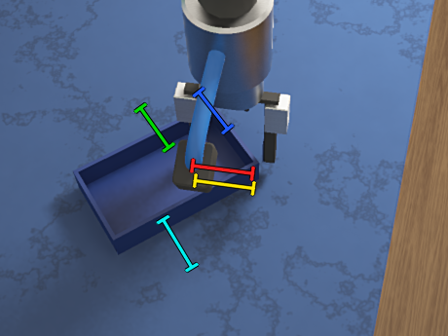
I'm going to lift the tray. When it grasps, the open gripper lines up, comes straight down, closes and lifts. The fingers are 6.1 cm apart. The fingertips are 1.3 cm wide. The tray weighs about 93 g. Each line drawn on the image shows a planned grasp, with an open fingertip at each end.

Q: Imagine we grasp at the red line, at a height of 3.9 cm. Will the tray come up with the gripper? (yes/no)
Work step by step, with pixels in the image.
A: Open fingertips: (192, 165) and (252, 173)
Way in: clear.
Between the pads: nothing. They close 0.7 cm short of it.
Answer: no
